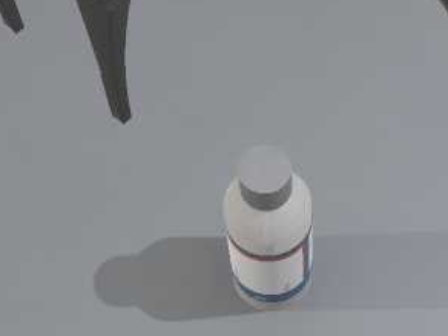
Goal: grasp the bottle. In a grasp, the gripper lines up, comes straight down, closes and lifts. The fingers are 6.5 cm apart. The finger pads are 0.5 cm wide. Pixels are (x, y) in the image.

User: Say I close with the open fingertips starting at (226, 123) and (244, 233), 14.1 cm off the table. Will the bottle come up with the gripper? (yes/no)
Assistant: no
